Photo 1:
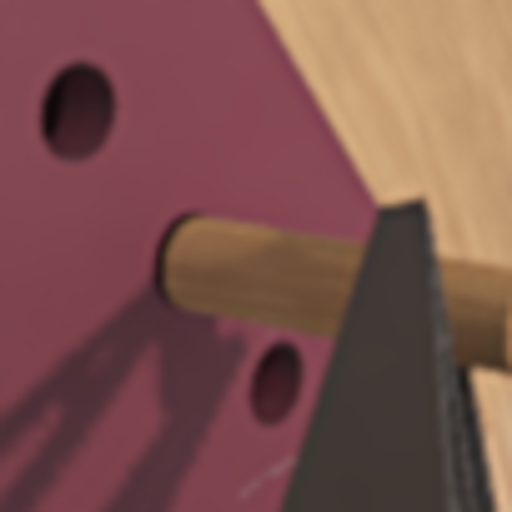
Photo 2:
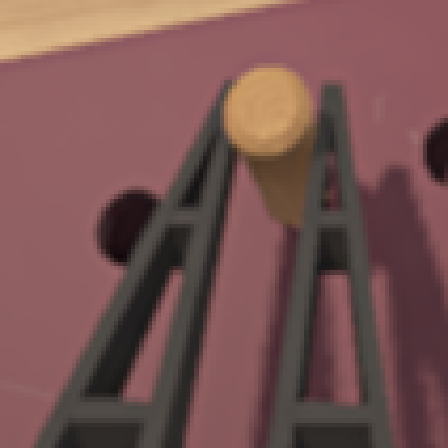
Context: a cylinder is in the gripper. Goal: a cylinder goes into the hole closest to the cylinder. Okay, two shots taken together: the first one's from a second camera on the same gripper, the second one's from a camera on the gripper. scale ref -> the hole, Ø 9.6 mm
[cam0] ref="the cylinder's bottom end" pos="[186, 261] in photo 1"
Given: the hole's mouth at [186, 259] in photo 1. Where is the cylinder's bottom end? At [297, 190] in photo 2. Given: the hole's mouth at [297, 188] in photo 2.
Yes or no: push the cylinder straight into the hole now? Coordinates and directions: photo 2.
Yes. It's lined up and straight, so guide it straight in.
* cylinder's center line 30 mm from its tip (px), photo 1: [436, 307]
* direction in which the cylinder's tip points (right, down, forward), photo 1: [-0.84, -0.01, 0.55]
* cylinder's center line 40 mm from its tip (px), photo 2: [267, 110]
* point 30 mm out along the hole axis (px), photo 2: [276, 132]
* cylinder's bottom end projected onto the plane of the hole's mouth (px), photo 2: [297, 190]
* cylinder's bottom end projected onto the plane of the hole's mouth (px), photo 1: [185, 261]
